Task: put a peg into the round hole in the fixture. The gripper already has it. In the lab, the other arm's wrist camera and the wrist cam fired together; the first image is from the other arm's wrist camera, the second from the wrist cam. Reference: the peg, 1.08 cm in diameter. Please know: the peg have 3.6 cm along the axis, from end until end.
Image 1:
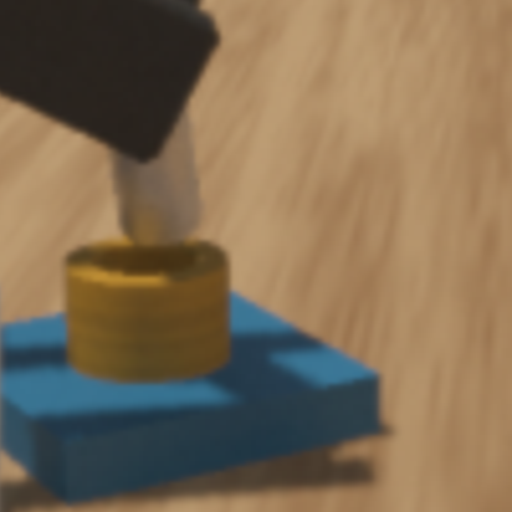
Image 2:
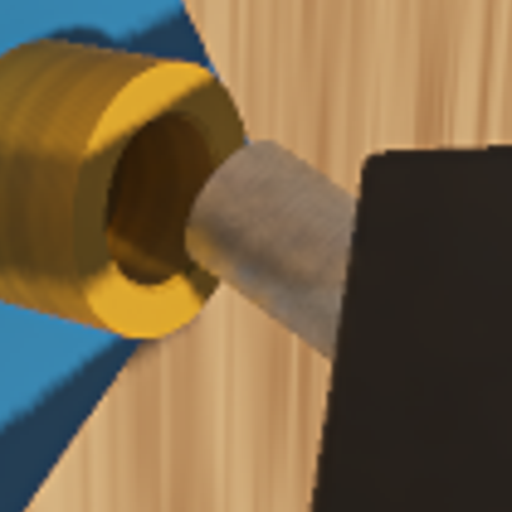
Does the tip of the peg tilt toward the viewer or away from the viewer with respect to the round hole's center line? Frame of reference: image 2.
toward
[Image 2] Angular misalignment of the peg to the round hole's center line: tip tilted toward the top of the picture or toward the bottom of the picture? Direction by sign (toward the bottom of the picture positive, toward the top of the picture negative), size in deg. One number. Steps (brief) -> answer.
Tip at (236, 201)
10 mm back along its center line: (335, 273)
If it were straight, that would be at (348, 226)
The difference has a component of 49.1 px toward the bottom of the picture
At about 13.78 px/mm, that's 49.1 / 13.78 = 3.6 mm
Its rear end leans asin(3.6 / 10) = 21° that way, so its tip points toward the top of the picture
So: -21
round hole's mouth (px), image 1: (146, 259)
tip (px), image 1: (160, 219)
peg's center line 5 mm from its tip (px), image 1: (156, 188)
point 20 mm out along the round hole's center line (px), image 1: (141, 107)
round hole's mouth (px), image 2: (166, 202)
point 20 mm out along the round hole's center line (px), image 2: (391, 252)
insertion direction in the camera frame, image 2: [-0.83, -0.24, 0.50]
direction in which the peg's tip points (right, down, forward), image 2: [-0.74, -0.57, 0.34]
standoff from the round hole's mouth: 5.1 mm
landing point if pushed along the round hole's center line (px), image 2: (182, 190)
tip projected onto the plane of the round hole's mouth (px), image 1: (161, 257)
